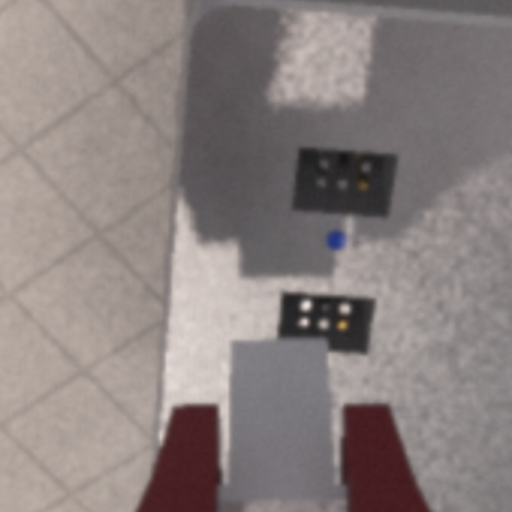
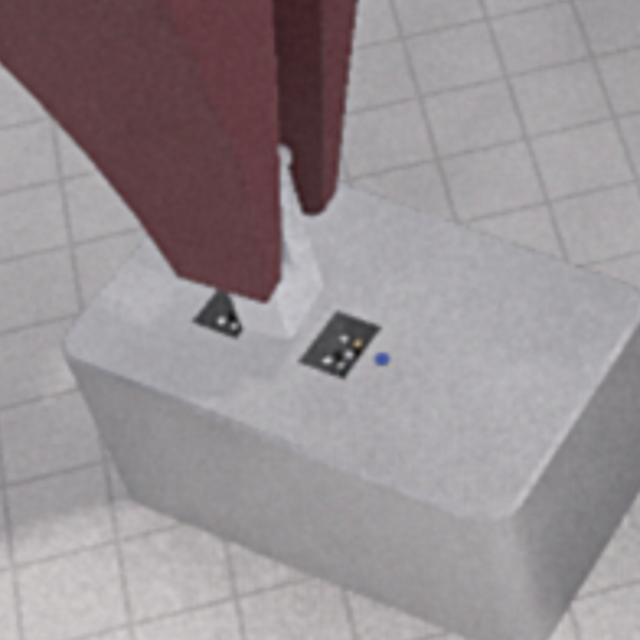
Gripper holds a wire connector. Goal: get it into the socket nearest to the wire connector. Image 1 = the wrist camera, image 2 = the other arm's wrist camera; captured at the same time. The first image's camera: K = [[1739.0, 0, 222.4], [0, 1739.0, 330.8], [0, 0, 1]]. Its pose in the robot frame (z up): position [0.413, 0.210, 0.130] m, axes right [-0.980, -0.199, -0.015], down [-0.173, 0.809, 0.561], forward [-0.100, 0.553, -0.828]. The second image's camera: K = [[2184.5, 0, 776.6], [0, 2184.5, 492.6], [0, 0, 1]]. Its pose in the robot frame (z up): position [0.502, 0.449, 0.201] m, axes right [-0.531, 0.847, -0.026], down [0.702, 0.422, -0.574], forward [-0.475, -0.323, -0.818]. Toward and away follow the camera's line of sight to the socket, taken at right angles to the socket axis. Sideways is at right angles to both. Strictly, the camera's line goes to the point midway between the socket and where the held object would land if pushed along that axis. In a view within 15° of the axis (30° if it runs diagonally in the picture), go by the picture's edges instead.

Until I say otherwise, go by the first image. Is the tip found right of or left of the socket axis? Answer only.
left

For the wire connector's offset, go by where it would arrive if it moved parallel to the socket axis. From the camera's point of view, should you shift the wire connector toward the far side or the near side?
The far side

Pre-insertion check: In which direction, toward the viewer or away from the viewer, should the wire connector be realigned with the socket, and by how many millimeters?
Away from the viewer, 3.1 mm

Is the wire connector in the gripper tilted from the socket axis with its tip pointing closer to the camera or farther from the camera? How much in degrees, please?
0°

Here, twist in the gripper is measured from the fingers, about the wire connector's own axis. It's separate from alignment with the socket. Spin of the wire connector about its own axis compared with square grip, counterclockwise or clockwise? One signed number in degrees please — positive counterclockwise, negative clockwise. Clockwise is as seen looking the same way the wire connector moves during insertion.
0
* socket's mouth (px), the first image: (325, 323)
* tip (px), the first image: (278, 366)
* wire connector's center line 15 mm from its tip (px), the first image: (280, 465)
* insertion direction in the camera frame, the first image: [0.01, -0.56, 0.83]
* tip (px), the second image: (283, 308)
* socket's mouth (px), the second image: (340, 344)
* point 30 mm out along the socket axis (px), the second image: (291, 182)
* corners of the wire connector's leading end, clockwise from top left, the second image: (276, 275), (323, 287), (290, 342), (242, 329)
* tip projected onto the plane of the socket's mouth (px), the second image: (302, 366)
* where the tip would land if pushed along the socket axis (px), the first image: (277, 299)

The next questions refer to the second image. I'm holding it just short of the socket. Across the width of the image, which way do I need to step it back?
To the right.
